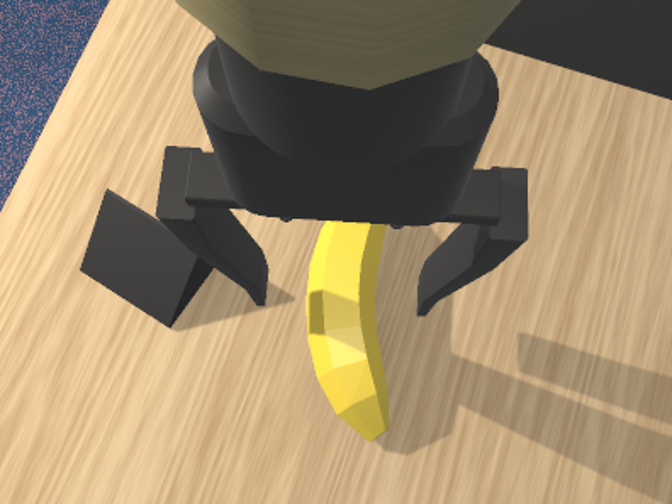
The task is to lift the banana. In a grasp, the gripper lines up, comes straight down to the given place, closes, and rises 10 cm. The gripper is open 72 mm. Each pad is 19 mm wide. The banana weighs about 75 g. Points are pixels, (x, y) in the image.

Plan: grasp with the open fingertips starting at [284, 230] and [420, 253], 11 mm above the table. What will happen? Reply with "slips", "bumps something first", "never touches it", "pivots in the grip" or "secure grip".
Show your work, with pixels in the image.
Way in: clear.
The fingers overlap it by 18 mm from their tips.
Width at the pads: 33 mm
Once gripped, the pads press on it head-on.
Weight: about 75 g
Center of mass: [349, 302], 34 mm horizontally from the middle of where it's gripped
The pads can hold that.
Answer: secure grip
